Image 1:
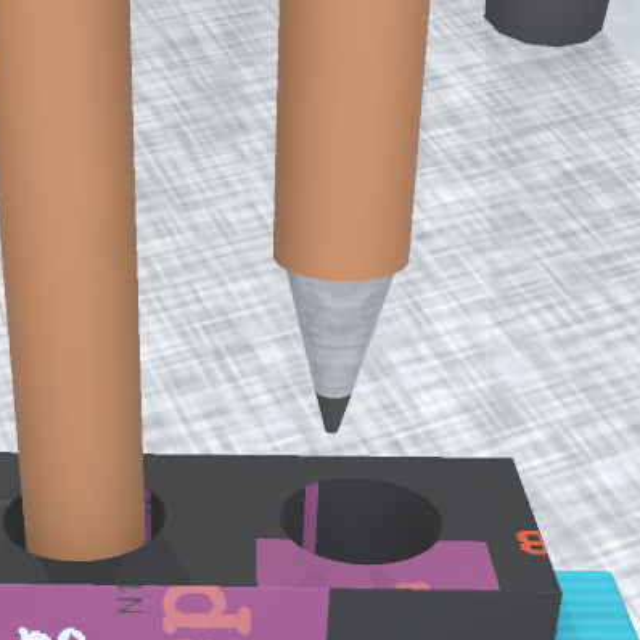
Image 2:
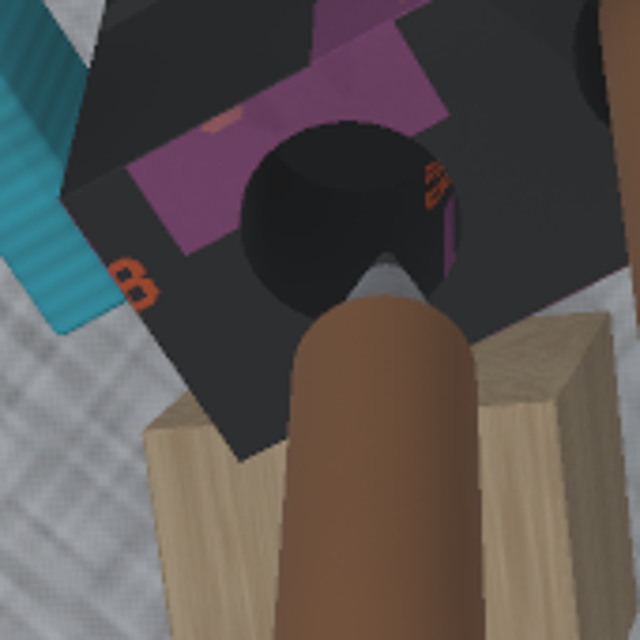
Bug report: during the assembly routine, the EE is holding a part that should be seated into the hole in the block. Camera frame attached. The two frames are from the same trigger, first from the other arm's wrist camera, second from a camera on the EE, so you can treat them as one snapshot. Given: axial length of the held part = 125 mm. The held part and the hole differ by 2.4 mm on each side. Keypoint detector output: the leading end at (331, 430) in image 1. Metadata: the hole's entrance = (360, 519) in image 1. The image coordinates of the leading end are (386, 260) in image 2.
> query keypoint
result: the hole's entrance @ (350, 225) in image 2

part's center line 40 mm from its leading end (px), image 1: (351, 54)
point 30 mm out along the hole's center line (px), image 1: (378, 271)
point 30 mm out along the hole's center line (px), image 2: (342, 395)
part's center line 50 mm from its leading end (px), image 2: (380, 590)
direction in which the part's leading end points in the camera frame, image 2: [-0.01, -0.56, 0.83]
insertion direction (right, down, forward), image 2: [-0.01, -0.56, 0.83]
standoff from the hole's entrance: 11.7 mm
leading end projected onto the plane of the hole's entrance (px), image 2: (388, 198)
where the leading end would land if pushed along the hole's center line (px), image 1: (326, 521)
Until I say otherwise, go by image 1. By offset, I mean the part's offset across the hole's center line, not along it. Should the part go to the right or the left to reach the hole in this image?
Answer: The right
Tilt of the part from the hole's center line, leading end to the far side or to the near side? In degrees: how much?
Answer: 0 deg
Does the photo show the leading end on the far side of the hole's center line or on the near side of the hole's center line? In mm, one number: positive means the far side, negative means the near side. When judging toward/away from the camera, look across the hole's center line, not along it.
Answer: -0.9
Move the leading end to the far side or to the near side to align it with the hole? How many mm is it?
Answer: far side, 0.9 mm
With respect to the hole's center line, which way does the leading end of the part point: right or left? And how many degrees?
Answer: 0 deg
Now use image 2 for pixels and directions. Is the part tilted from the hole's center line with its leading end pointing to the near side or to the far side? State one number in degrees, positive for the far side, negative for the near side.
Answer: 0
